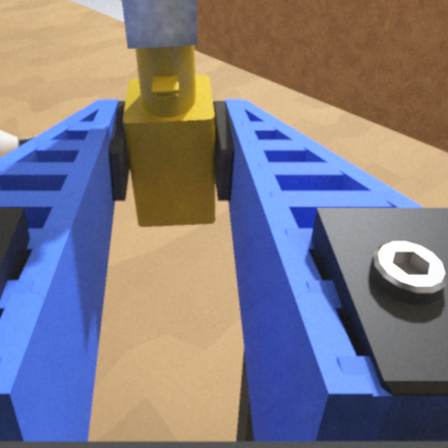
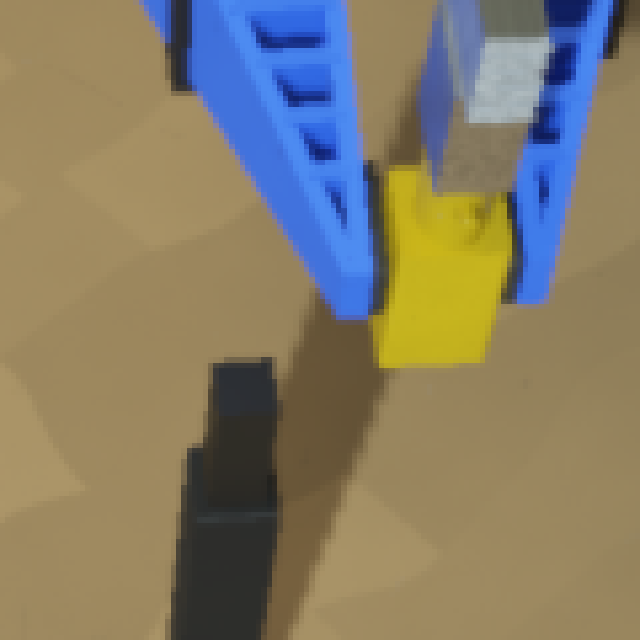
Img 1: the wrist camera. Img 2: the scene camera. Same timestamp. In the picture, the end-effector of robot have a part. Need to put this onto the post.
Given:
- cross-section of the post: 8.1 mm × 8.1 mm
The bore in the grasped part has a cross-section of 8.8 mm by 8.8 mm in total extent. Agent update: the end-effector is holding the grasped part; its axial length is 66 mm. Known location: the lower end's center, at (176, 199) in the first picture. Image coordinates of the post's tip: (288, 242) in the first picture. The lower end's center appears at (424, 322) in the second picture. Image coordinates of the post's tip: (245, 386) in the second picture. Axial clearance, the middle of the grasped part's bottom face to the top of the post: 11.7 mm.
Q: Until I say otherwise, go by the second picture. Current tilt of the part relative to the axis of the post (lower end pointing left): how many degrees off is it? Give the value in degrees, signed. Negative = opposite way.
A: 1
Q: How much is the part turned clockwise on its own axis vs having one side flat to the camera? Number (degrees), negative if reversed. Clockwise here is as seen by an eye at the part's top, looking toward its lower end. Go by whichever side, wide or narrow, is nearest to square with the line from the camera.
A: -18
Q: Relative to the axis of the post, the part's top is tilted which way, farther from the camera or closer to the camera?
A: farther
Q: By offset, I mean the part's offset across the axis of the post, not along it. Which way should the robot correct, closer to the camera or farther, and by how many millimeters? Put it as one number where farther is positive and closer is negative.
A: -7 mm
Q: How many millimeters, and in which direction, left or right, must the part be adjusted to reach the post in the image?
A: 21 mm, left
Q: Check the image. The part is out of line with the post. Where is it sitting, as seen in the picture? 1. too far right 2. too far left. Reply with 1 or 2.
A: 1
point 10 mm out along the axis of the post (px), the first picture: (293, 202)
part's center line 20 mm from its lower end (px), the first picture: (169, 110)
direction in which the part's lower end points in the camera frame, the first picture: [0.06, 0.81, 0.59]
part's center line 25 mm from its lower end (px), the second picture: (452, 198)
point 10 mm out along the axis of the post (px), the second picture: (250, 347)
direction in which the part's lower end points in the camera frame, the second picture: [-0.01, 0.46, 0.89]
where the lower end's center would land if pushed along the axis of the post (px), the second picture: (415, 369)
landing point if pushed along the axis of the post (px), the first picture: (177, 246)
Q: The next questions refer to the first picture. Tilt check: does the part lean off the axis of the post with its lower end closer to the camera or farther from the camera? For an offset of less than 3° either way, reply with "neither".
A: farther
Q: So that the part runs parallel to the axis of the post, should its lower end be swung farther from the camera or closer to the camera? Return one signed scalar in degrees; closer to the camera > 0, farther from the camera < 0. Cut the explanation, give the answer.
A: 6
